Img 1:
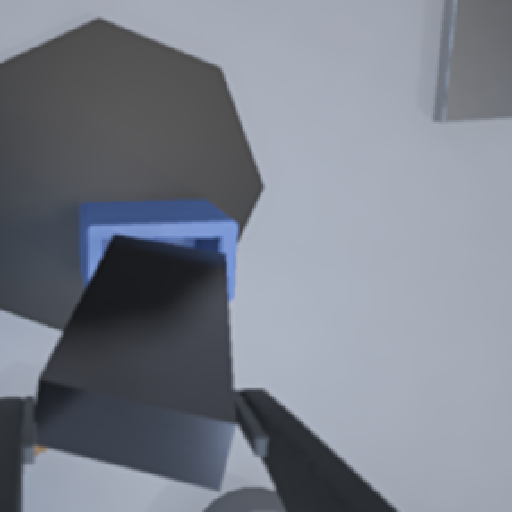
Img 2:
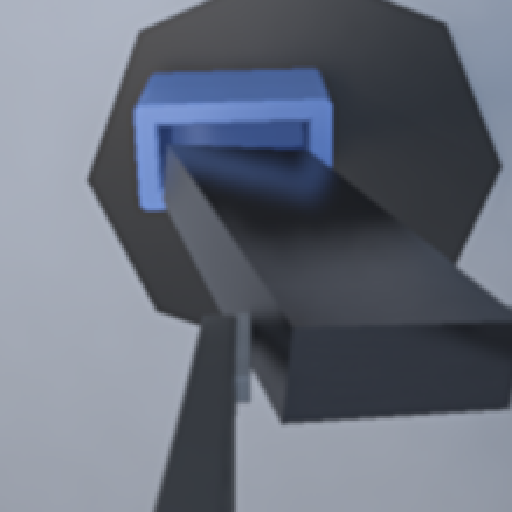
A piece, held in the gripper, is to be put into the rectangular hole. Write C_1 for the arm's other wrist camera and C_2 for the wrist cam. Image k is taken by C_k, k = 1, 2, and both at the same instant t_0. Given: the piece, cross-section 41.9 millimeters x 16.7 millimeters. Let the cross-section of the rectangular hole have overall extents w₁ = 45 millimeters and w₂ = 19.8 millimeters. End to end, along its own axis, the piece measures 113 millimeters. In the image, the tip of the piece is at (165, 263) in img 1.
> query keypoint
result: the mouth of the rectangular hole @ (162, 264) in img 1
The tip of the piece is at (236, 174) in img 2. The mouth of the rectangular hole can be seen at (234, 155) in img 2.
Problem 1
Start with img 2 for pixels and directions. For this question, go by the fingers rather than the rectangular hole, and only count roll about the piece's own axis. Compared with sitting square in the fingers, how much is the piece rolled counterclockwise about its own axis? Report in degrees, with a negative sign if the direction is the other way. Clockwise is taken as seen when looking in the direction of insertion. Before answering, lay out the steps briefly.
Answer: Across its leading end, its midline runs from (233, 201) to (239, 146)
Square in the fingers, that would run from (237, 201) to (235, 146)
So it's rolled about 8° clockwise
Answer: -8
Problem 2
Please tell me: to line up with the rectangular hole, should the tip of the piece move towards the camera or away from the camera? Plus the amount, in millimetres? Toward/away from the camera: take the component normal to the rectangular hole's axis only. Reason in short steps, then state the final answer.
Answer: Img 2: leading end at (236, 174), rectangular hole at (234, 155)
Img 1: leading end at (165, 263), rectangular hole at (162, 264)
Let g be the gap along the axis, d the offset away from img 2's camera, and s the offset to the right in img 2
s ≈ 0.7 mm
In img 2 it looks 5.3 mm out along the axis: 0.31 g + 0.95 d = 5.3
In img 1 it looks 0.5 mm out along the axis: 0.35 g - 0.75 d - 0.56 s = 0.5
Solving: g = 8.5 mm, d = 2.8 mm
Answer: Towards, 2.8 mm
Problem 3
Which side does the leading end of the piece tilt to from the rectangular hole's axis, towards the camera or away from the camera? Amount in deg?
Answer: Away, 3 degrees
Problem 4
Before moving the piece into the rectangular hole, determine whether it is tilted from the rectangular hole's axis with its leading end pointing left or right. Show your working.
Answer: Leading end at (236, 174)
50 mm back along its center line: (289, 235)
If it were straight, that would be at (233, 246)
The difference has a component of 55.5 px right
At about 4.29 px/mm, that's 55.5 / 4.29 = 12.9 mm
Its back end leans asin(12.9 / 50) = 15° that way, so its leading end points left
Answer: Left
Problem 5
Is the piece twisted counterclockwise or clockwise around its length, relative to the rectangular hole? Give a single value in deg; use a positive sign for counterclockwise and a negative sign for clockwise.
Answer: -8
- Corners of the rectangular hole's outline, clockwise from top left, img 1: (104, 241), (220, 238), (218, 286), (104, 290)
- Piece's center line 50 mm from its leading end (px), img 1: (153, 316)
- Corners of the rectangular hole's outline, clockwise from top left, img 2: (157, 126), (309, 121), (310, 184), (161, 189)
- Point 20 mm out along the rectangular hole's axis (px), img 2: (233, 178)
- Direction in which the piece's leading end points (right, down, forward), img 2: [-0.28, -0.20, 0.94]
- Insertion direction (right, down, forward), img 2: [-0.02, -0.25, 0.97]
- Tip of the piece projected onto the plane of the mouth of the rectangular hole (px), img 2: (236, 164)
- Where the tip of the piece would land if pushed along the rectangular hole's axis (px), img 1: (161, 257)
